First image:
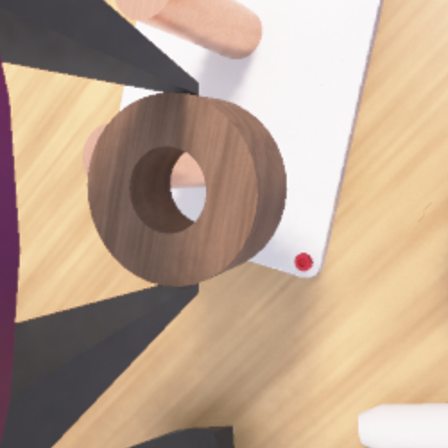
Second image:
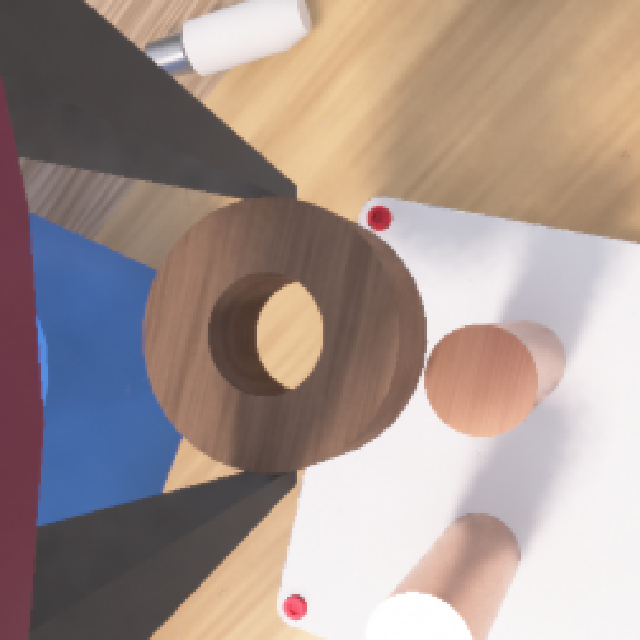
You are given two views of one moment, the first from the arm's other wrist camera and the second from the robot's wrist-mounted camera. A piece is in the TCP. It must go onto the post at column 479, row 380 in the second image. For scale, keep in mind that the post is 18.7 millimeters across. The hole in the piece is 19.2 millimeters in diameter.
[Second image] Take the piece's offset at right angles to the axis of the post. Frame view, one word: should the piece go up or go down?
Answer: down
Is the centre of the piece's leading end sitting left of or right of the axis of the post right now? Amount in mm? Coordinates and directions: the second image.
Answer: 29.5 mm left
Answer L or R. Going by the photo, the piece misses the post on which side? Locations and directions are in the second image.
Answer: L
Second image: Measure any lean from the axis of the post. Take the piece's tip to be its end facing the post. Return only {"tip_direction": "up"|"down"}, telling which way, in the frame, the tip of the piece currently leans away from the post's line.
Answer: {"tip_direction": "down"}
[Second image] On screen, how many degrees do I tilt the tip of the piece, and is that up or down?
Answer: 2°, up
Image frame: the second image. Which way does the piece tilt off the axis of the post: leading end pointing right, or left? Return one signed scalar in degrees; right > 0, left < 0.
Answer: 0
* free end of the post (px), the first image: (110, 157)
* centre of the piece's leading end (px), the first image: (204, 184)
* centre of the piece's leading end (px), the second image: (306, 336)
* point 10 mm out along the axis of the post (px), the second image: (469, 385)
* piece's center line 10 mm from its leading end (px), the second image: (285, 335)
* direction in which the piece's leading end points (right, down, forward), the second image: [0.36, 0.04, 0.93]
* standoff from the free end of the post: 2.2 mm
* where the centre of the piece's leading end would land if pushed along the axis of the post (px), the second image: (311, 335)
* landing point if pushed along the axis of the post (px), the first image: (208, 184)
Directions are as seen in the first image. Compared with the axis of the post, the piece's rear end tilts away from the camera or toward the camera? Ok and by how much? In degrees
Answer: 0°
